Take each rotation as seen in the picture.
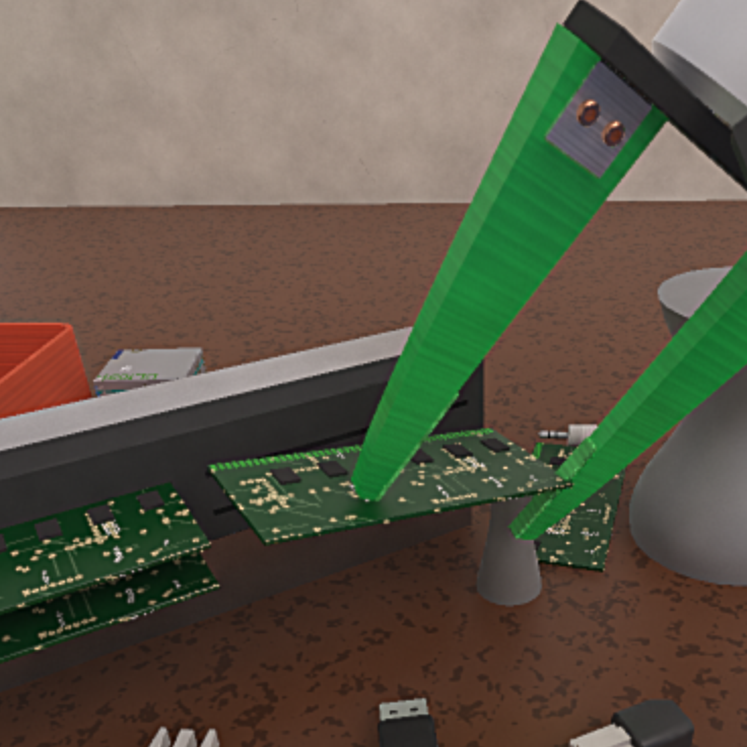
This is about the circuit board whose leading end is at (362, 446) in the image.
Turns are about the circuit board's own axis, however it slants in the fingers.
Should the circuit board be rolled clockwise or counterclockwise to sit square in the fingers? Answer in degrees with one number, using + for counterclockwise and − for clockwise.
-23.0
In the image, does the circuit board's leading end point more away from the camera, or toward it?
Away
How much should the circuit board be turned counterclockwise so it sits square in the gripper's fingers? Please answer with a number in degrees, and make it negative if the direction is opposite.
-23.0
